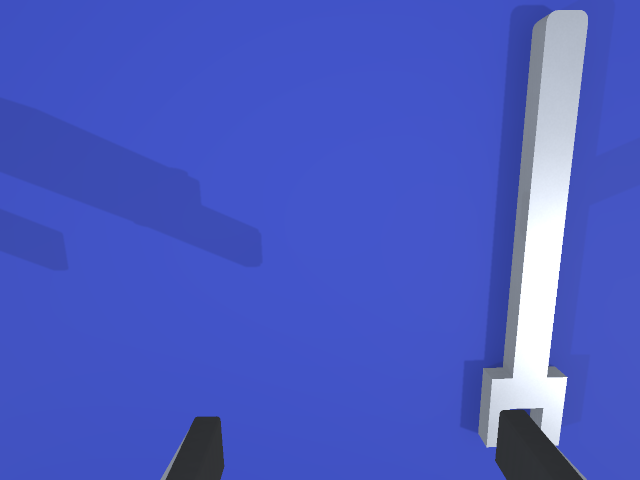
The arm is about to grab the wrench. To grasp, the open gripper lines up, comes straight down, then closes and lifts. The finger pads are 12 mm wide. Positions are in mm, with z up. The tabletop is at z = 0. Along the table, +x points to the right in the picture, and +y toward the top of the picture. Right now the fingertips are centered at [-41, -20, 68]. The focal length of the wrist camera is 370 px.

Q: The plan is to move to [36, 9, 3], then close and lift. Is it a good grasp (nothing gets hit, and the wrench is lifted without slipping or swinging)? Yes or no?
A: Yes

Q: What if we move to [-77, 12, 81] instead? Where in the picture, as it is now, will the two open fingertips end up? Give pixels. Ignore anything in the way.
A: [14, 349] and [359, 342]

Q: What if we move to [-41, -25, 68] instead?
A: [223, 458] and [494, 451]
